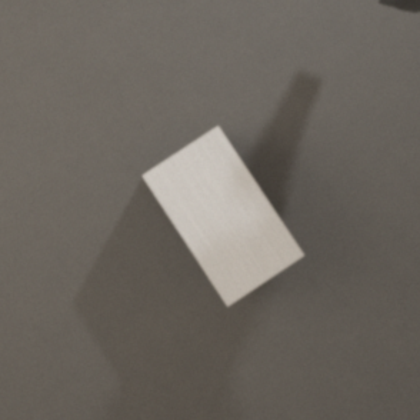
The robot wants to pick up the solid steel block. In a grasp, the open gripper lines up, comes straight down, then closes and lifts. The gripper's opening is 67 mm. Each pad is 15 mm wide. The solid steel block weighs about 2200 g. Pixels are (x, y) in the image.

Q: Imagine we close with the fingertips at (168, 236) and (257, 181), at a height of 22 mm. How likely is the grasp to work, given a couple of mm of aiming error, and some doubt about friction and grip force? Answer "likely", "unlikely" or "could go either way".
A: could go either way
